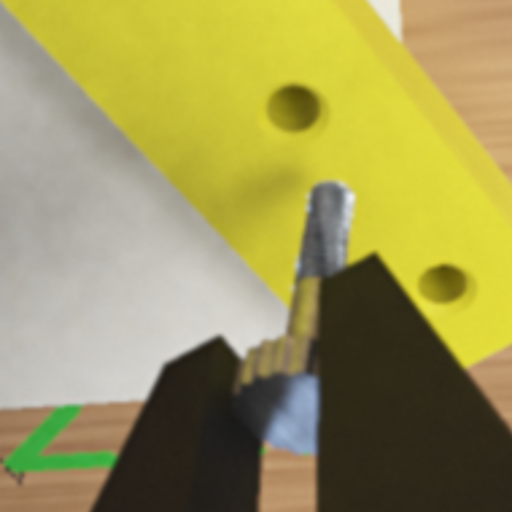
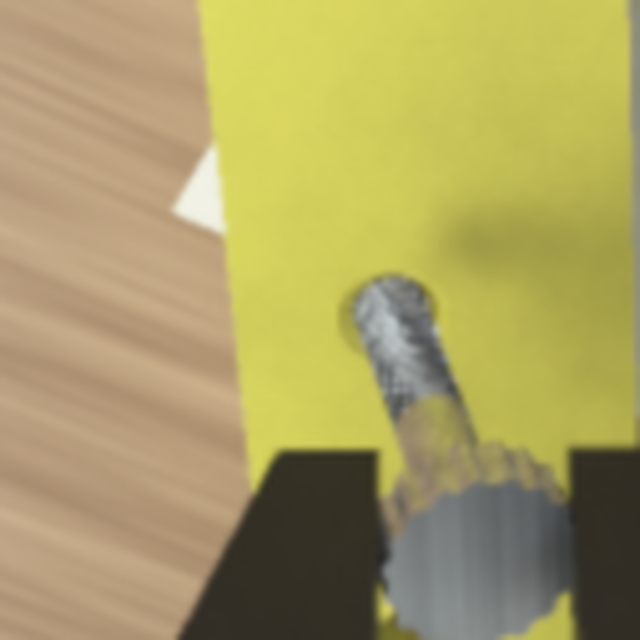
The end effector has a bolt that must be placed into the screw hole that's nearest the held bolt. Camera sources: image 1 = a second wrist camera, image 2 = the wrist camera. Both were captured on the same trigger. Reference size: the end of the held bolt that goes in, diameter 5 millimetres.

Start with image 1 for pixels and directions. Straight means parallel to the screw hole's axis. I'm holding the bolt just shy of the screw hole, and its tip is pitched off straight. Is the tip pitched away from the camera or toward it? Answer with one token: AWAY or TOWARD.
TOWARD

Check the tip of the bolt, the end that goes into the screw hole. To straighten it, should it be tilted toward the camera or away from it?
Away from it

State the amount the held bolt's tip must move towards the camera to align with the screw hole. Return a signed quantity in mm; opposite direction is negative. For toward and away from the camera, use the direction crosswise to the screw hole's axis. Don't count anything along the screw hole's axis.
6

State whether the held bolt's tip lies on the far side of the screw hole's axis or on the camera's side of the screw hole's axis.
Far side

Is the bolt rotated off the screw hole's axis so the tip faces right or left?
Right

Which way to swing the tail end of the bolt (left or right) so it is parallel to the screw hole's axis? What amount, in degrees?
9 deg right

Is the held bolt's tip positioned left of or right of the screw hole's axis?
Right

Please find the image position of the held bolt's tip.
(331, 195)

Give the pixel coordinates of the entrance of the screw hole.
(293, 113)

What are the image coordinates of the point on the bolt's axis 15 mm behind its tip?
(315, 303)

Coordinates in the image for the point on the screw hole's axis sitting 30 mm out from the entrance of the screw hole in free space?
(298, 285)

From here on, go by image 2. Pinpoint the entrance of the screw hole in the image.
(394, 319)

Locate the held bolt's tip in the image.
(388, 306)

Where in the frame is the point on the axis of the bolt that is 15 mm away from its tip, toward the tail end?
(436, 437)

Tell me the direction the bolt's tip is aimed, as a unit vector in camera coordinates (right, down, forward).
[-0.21, -0.36, 0.91]

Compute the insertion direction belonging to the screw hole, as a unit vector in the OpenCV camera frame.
[0.01, -0.42, 0.91]

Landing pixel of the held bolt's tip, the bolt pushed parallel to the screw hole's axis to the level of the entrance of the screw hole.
(391, 238)

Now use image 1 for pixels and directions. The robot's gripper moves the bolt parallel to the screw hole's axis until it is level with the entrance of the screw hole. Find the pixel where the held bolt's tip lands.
(328, 156)

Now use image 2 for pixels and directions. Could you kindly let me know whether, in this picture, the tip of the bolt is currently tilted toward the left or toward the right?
The tip is tilted toward the left.

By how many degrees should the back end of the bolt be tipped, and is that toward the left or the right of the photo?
13°, toward the left.
